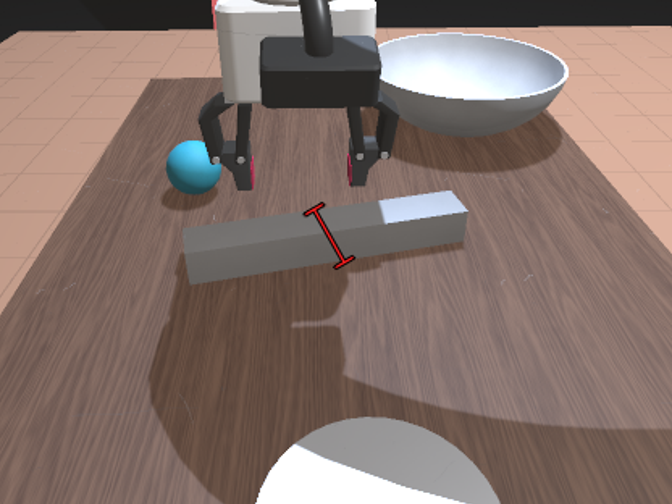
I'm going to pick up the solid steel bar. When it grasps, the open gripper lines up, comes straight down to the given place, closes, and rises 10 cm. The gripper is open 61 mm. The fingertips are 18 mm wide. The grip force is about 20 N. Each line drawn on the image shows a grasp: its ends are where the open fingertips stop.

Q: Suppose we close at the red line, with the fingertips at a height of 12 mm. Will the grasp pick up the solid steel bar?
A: Yes
